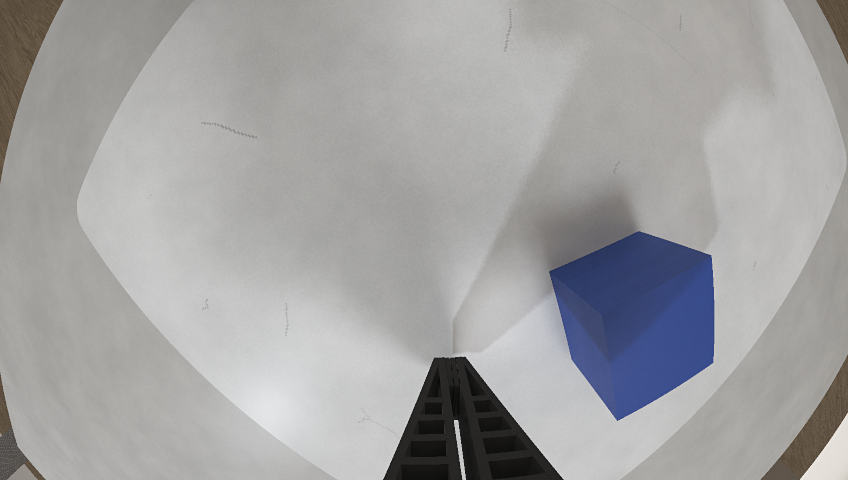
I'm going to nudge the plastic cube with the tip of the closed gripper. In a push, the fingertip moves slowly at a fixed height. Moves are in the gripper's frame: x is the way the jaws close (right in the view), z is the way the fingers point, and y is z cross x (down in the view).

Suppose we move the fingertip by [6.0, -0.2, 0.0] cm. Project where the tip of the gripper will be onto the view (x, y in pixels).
[598, 356]

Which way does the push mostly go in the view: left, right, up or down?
right

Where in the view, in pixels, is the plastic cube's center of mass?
[634, 317]

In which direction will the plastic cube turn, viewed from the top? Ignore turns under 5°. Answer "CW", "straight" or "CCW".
CCW

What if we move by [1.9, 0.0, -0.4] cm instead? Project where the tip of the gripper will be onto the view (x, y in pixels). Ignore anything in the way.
[501, 378]
